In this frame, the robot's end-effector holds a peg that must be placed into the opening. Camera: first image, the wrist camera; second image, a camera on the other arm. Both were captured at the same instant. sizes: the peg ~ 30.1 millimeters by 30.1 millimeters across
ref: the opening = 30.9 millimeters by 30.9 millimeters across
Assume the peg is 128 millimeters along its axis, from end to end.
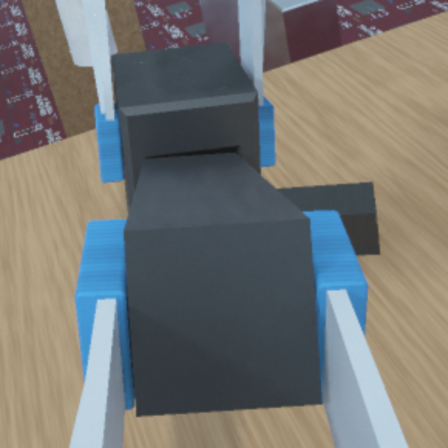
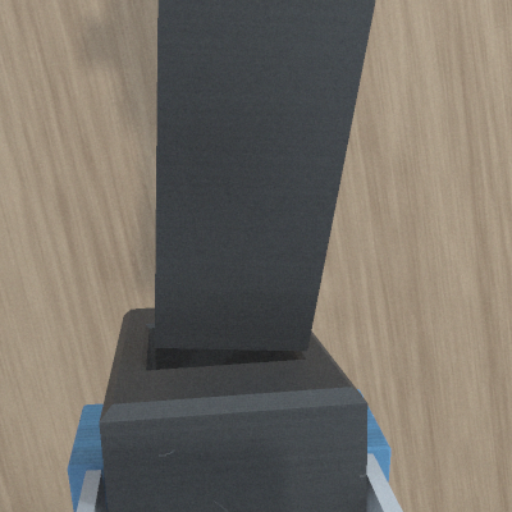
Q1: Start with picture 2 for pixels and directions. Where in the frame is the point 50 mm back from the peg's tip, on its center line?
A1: [248, 65]
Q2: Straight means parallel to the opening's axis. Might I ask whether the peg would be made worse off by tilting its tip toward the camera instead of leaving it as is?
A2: No
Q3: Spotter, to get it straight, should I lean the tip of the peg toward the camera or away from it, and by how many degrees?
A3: Toward the camera, 21°
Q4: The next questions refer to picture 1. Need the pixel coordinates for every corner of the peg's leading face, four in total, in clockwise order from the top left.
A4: [144, 158], [235, 152], [241, 243], [150, 249]
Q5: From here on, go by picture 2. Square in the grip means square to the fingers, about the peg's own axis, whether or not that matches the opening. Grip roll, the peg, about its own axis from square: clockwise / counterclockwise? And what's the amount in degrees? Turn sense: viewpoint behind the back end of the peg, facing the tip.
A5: Counterclockwise, 1°
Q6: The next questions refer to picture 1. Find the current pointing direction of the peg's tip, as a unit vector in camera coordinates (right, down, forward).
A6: [0.00, -0.01, 1.00]
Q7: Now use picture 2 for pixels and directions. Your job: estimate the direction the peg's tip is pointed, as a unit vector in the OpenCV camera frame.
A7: [-0.05, 0.81, 0.58]
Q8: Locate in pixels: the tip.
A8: [226, 304]
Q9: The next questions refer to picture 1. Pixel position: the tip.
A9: [193, 201]
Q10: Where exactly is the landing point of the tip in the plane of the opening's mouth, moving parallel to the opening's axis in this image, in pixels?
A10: [189, 188]
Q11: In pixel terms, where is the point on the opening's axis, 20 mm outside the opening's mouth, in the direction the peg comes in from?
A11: [206, 224]
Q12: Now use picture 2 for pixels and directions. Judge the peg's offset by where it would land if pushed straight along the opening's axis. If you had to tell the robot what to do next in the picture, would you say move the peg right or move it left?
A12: I'd say move it left.
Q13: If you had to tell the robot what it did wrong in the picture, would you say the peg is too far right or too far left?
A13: I'd say it's too far right.
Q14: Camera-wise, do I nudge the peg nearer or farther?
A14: farther
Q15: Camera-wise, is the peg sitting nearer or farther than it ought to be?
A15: nearer
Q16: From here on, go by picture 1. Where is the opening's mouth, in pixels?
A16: [196, 193]
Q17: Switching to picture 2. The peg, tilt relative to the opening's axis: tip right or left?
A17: Left
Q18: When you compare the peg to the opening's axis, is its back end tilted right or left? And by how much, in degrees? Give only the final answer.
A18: Right, 6°
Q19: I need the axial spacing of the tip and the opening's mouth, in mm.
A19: 8.5 mm
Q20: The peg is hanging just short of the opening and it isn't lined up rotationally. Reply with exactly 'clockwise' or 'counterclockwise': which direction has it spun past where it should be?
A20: clockwise
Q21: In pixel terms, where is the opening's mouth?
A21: [216, 339]
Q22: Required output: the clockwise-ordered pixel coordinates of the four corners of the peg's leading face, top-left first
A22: [158, 264], [286, 268], [307, 351], [154, 347]
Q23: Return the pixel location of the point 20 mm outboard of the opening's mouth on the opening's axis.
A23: [212, 250]
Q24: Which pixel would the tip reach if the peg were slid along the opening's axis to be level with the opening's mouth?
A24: [228, 341]
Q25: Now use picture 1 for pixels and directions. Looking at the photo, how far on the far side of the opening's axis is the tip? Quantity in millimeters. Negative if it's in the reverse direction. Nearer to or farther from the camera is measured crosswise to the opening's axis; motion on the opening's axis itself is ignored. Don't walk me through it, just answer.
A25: -2.6
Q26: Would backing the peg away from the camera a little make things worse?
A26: No
